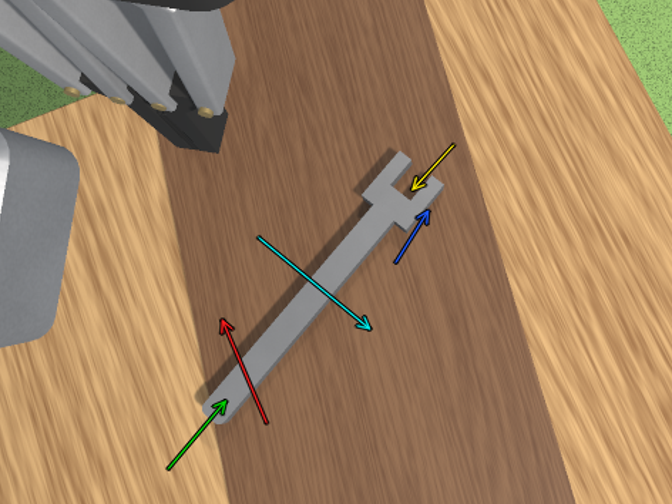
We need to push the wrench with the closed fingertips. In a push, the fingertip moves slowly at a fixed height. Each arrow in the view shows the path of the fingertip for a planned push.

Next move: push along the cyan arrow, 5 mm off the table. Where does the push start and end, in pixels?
From [258, 237] to [369, 328]

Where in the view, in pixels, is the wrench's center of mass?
[330, 277]

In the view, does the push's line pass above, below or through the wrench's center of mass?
Below it

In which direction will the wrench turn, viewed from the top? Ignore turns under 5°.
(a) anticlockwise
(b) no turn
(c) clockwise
a
